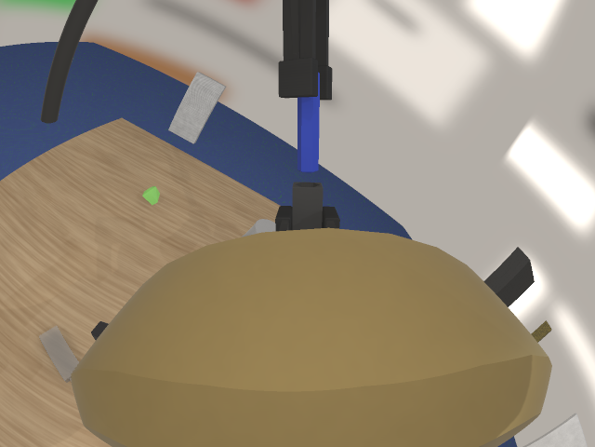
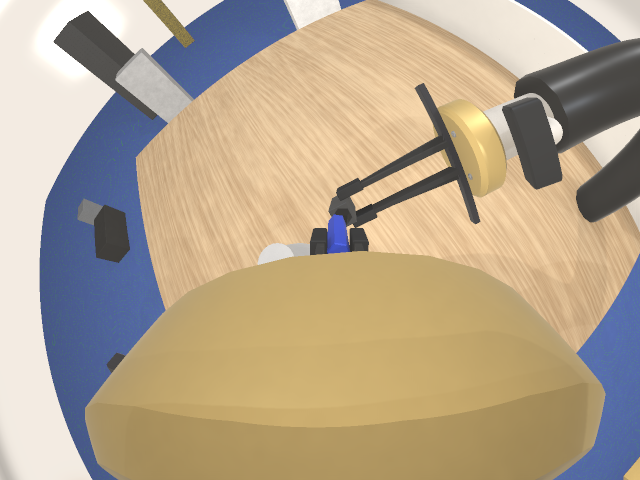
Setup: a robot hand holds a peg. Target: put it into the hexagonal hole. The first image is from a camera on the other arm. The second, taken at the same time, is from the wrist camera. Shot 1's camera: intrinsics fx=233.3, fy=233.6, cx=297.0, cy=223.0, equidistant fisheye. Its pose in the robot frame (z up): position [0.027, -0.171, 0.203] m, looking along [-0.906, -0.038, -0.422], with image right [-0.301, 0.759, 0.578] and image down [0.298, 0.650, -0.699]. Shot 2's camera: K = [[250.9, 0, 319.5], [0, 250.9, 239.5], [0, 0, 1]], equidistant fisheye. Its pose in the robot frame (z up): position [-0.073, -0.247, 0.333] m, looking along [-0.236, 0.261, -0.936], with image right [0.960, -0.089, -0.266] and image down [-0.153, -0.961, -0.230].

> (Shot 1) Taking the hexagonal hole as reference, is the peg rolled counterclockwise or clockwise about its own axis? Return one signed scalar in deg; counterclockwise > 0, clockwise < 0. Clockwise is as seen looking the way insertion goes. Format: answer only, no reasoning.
-7

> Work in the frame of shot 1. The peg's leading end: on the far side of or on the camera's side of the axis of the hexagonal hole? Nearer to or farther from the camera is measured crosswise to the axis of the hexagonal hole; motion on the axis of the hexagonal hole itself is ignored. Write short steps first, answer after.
Shot 1: tip at x=307, y=170, hexagonal hole at x=307, y=184
Shot 2: tip at x=337, y=222, hexagonal hole at x=342, y=216
Let g be the gap along the axis, d the offset away from shot 1's camera, and s the offset to the right in shot 1
s ≈ 0.0 mm
In shot 1 it looks 7.9 mm out along the axis: 0.98 g + 0.21 d = 7.9
In shot 2 it looks -3.5 mm across the axis (right is positive): -0.85 d - 0.52 s = -3.5
Solving: g = 7.2 mm, d = 4.1 mm
Answer: Far side

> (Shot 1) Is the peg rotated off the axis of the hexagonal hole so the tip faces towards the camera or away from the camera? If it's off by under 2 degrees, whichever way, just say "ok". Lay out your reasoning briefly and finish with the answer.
If it were straight, the peg would be seen about 81° from end-on
It's seen about 77° from end-on
Its back end leans 81 - 77 = 4° towards the camera, so its tip points away from the camera
Answer: Away

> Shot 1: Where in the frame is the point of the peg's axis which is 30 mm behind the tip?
x=308, y=117

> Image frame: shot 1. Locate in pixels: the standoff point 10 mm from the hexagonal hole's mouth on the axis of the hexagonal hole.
x=307, y=166

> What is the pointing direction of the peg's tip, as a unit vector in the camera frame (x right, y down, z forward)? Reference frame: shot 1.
[0.00, 0.90, 0.43]

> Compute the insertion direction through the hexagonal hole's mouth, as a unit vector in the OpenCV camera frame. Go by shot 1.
[0.00, 0.93, 0.37]

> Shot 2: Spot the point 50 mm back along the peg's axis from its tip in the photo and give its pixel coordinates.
x=338, y=249

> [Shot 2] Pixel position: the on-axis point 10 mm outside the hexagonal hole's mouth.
x=342, y=220

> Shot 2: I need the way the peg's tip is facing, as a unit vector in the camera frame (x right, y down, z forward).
[0.05, -0.34, 0.94]

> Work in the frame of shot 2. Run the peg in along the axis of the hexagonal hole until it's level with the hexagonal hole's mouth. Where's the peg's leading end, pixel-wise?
x=337, y=219

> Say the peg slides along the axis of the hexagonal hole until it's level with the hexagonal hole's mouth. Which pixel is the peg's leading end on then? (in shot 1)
x=307, y=183

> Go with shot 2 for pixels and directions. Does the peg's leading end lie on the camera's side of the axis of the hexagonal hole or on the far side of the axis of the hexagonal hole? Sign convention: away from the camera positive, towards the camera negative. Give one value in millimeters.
+2.2

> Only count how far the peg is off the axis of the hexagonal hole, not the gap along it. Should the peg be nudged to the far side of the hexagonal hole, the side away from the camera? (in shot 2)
No
